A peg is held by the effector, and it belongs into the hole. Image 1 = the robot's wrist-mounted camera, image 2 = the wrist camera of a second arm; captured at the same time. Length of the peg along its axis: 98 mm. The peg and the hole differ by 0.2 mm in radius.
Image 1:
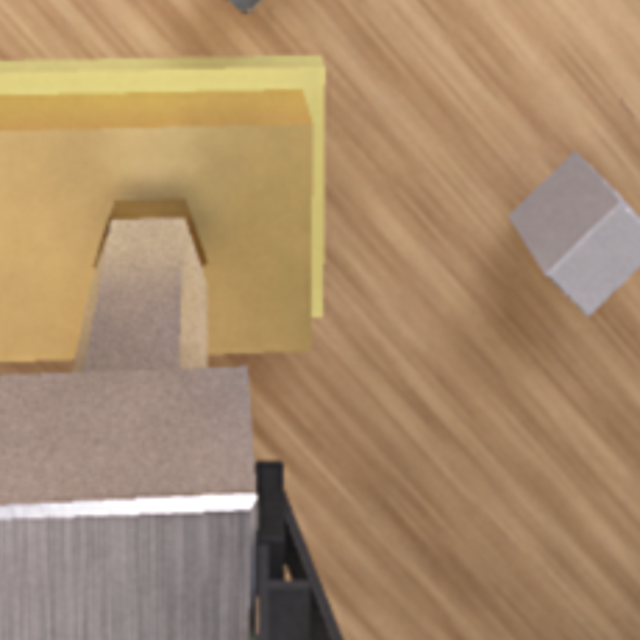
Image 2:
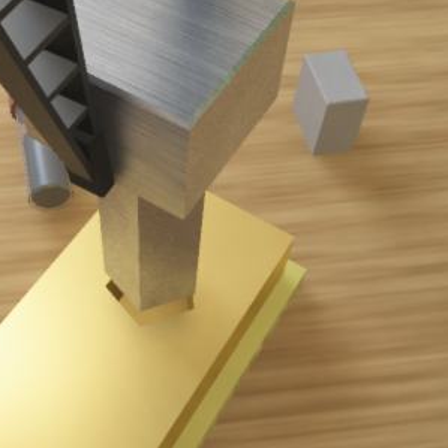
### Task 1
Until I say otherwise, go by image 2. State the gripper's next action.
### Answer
It's lined up and straight, so guide it straight in.
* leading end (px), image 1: (148, 267)
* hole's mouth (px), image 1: (150, 247)
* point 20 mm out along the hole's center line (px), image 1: (146, 293)
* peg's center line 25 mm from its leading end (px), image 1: (142, 330)
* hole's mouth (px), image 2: (153, 284)
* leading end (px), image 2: (153, 269)
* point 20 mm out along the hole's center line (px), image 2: (154, 250)
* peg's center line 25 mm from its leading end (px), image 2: (153, 223)
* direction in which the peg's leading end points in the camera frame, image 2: [0.01, 0.60, 0.80]
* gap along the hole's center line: 9 mm
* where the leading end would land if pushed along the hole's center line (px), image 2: (152, 284)
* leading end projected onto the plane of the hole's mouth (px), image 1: (150, 246)

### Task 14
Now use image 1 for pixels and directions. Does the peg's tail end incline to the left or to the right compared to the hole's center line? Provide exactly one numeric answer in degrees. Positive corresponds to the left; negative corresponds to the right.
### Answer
0
